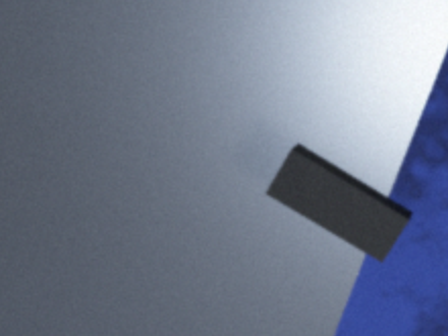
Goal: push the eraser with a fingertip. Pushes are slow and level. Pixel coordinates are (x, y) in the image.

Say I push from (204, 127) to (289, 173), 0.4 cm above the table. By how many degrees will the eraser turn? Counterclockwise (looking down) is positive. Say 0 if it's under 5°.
0
